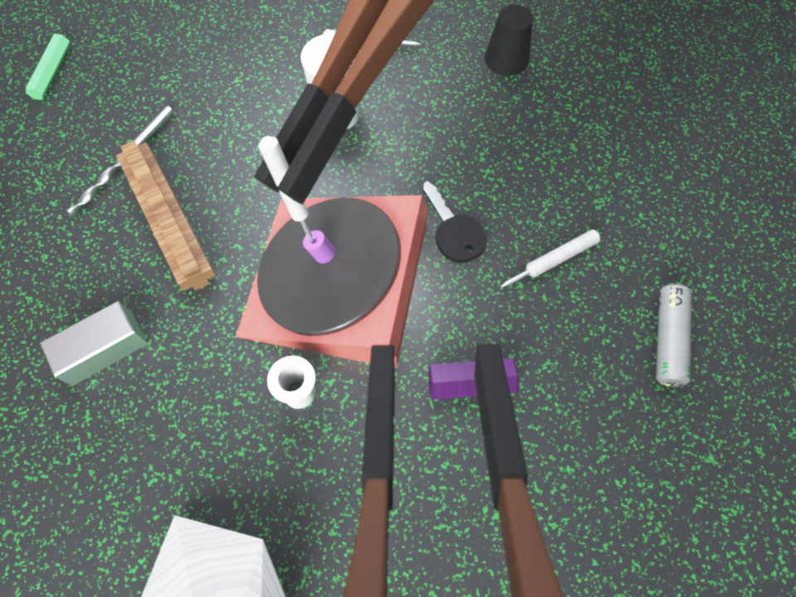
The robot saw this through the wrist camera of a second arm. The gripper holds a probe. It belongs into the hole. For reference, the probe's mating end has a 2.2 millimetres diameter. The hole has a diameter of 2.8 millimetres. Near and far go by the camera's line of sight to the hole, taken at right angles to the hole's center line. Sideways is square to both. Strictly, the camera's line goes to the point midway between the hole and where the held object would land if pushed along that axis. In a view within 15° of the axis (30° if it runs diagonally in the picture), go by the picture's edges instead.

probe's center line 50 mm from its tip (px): (271, 150)
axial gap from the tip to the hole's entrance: 2.7 mm
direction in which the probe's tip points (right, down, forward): [0.18, 0.57, 0.81]

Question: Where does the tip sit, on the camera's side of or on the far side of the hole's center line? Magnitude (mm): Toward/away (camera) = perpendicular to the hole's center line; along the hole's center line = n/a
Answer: camera's side, 2.6 mm

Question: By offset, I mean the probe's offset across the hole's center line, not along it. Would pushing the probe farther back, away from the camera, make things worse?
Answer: No
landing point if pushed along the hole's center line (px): (315, 244)
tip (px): (312, 241)
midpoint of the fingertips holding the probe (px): (278, 190)
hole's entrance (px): (313, 240)
